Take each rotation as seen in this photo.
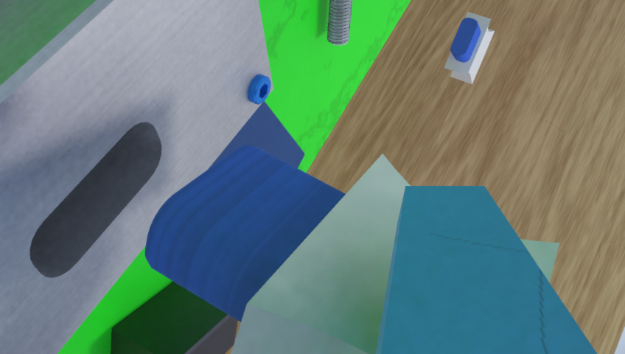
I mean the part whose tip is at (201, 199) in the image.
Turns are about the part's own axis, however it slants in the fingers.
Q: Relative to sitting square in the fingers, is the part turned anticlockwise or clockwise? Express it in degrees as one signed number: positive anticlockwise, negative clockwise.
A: -27
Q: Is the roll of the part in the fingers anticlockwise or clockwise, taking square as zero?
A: Clockwise
